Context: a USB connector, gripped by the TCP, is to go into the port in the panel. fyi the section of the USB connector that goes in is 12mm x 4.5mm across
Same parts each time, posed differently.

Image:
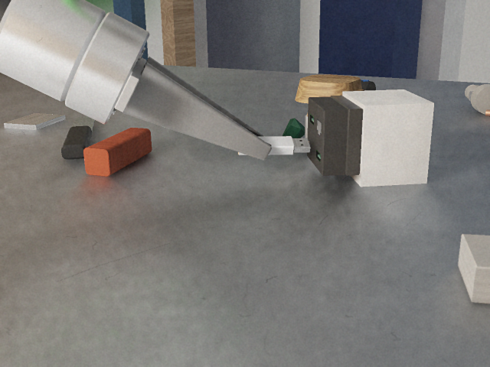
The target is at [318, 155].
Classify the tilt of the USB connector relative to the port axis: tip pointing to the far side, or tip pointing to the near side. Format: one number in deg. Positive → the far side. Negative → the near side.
0

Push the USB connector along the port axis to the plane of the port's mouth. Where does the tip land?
[315, 144]

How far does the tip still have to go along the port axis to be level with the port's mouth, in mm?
4.5 mm

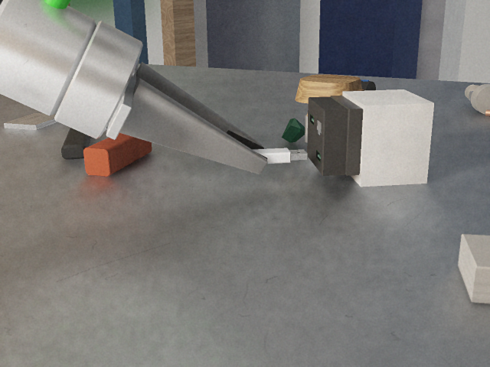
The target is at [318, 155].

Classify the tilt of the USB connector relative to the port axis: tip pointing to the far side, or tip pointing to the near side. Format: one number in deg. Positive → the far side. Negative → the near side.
0

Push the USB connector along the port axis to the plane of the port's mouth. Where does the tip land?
[318, 153]

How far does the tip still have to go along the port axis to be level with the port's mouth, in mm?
9.0 mm

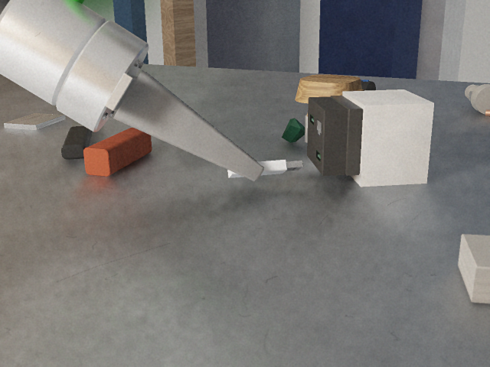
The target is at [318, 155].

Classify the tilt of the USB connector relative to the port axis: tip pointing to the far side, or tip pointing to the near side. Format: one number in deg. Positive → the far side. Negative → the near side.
+5

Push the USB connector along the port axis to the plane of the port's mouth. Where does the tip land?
[318, 164]

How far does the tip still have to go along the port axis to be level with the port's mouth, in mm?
12.7 mm

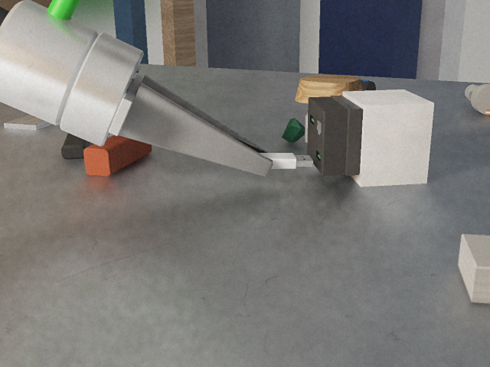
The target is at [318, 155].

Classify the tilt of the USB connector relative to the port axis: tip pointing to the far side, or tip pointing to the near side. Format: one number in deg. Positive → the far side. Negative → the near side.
+2

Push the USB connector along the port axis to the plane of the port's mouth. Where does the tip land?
[318, 160]

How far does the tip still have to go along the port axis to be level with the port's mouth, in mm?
5.2 mm

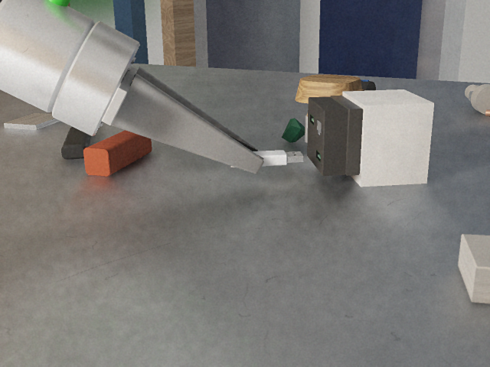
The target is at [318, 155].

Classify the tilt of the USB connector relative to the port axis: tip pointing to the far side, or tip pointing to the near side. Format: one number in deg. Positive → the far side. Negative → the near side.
0

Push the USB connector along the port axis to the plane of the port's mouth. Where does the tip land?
[318, 155]

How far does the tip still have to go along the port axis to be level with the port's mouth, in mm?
11.6 mm

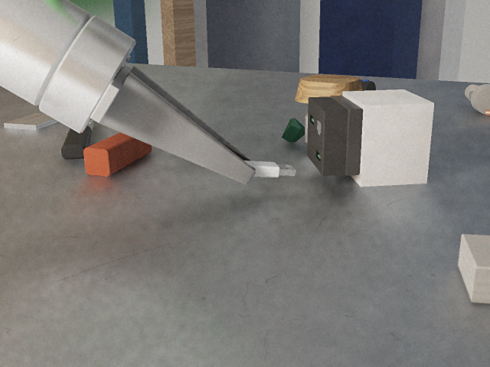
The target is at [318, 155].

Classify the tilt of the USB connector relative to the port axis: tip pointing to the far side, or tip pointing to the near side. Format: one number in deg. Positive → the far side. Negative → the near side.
+8

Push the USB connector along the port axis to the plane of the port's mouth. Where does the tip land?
[320, 169]

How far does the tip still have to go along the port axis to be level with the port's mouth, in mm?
19.6 mm

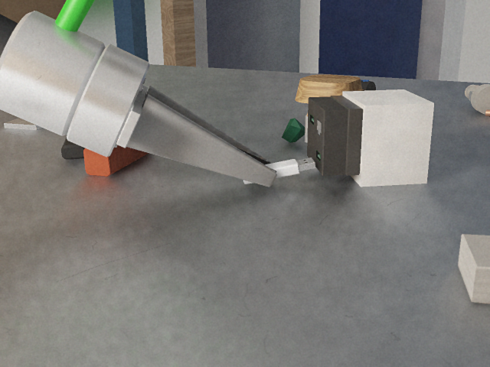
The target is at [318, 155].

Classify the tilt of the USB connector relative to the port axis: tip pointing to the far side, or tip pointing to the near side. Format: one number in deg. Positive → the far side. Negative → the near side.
-3

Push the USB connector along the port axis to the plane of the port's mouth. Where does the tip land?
[318, 162]

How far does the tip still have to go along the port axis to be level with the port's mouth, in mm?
3.3 mm

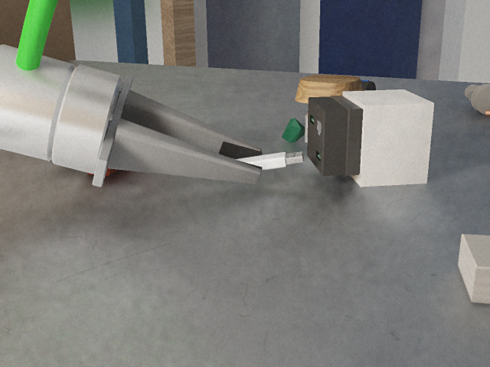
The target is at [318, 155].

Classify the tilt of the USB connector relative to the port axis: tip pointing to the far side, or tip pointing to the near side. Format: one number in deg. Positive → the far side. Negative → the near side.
-14

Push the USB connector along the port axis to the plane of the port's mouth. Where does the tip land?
[319, 156]

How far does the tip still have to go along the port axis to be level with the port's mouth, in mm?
11.6 mm
